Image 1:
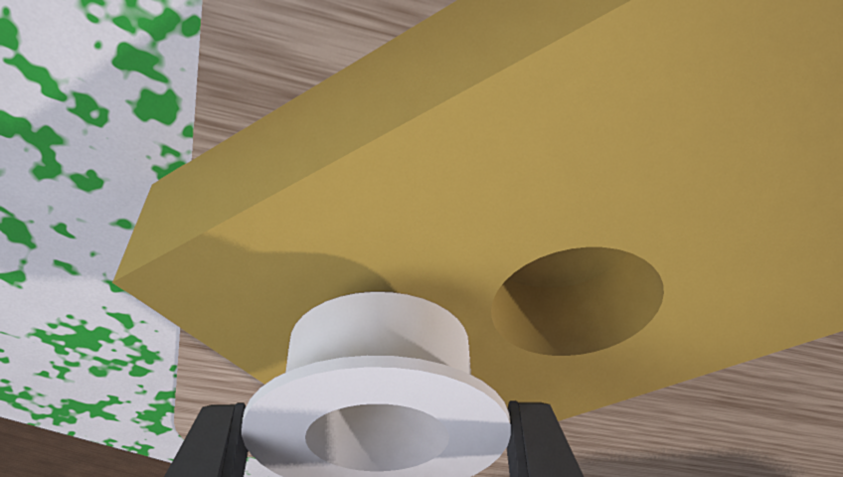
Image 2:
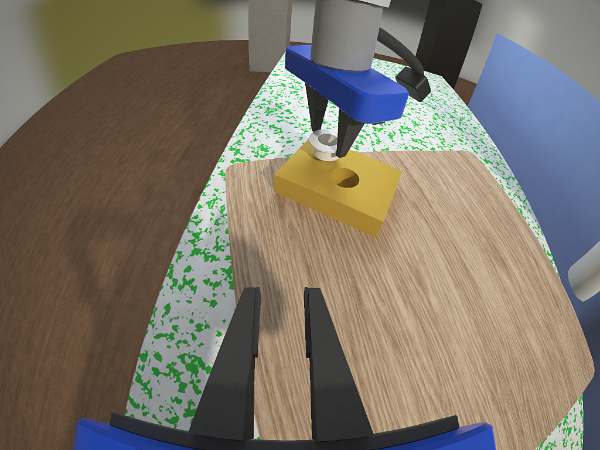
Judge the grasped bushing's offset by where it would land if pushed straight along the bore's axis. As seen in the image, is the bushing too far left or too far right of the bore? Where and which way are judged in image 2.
Too far left
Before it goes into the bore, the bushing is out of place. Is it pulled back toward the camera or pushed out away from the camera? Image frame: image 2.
Pushed out
